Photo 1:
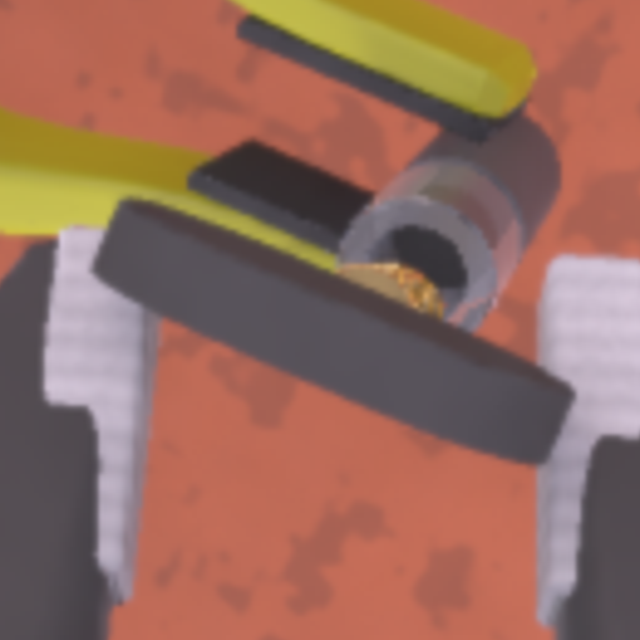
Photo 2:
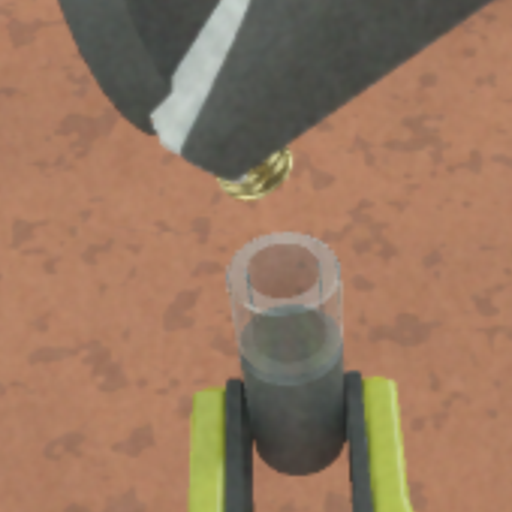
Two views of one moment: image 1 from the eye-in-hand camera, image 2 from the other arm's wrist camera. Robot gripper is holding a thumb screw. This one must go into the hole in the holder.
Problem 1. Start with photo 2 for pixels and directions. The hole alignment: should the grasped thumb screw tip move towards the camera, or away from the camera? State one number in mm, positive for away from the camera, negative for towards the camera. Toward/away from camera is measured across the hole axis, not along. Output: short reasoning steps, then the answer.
Photo 2: tip at (258, 174), hole at (283, 270)
Photo 1: tip at (390, 318), hole at (414, 276)
Let g be the gap along the axis, d the offset away from photo 2's camera, and s the offset to the right in photo 2
s ≈ -1.5 mm
In photo 2 it looks 10.0 mm out along the axis: 0.69 g + 0.73 d + 0.01 s = 10.0
In photo 1 it looks 0.4 mm across the axis (right is positive): 0.95 d + 0.32 s = 0.4
Solving: g = 13.5 mm, d = 0.9 mm
Answer: -0.9
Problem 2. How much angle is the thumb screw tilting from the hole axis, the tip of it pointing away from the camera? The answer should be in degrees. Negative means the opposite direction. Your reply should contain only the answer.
0
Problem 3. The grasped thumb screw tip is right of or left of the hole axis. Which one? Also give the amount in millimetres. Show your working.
Tip at (258, 174), hole at (283, 270)
Gap along the axis ≈ 13.7 mm
Pushed straight in, it lands at (269, 265)
Its miss has a component of 13.0 px left
Scale that way ≈ 8.84 px/mm
Offset = 13.0 / 8.84 = 1.5 mm
Answer: left, 1.5 mm
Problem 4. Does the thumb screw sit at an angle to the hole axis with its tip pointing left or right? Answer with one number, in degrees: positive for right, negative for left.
18
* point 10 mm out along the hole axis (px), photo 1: (385, 316)
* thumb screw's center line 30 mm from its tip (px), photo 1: (318, 330)
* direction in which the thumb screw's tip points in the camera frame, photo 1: [0.13, -0.04, 0.99]
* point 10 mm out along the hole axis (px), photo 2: (276, 205)
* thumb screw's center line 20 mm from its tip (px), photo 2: (169, 16)
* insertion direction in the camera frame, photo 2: [0.02, 0.66, 0.75]
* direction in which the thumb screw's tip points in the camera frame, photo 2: [0.33, 0.59, 0.73]
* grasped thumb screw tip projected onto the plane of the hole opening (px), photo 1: (431, 264)
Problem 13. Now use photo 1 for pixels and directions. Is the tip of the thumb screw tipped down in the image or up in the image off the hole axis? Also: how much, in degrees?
down, 17°
